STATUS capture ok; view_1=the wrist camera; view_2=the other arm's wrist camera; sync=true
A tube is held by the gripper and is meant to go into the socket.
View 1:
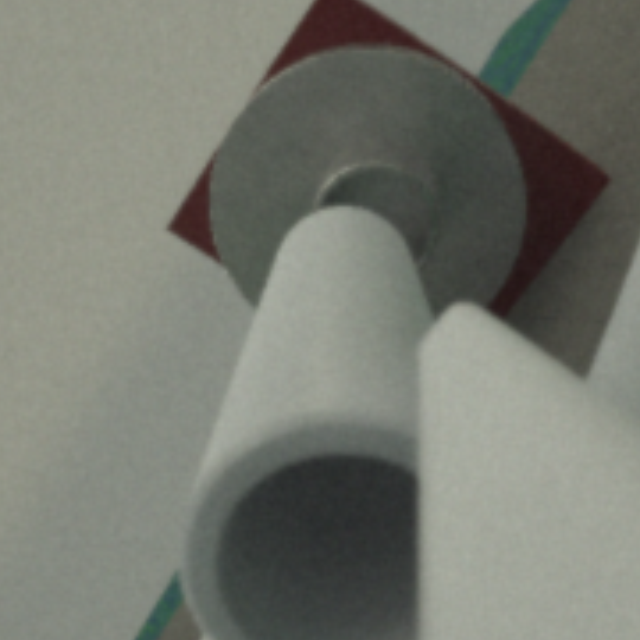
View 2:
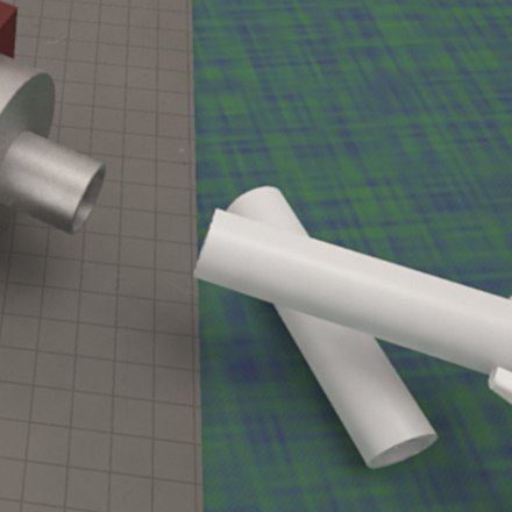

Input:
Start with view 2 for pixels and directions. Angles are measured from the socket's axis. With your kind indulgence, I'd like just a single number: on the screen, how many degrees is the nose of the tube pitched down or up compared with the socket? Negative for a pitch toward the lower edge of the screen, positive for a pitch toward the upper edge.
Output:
-6.1°
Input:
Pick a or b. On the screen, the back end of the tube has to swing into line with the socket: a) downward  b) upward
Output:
a
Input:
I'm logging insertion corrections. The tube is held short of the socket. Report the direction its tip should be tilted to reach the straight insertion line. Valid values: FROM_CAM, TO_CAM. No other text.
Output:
FROM_CAM
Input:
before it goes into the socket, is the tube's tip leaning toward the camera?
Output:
yes
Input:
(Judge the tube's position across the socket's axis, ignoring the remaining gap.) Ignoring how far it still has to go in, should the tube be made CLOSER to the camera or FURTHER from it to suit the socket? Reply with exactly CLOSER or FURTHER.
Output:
FURTHER
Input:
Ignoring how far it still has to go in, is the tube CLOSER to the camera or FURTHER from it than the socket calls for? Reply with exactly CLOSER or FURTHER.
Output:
CLOSER
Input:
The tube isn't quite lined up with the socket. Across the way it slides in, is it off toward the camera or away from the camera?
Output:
toward
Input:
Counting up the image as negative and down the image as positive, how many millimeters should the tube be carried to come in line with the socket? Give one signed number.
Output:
+3 mm
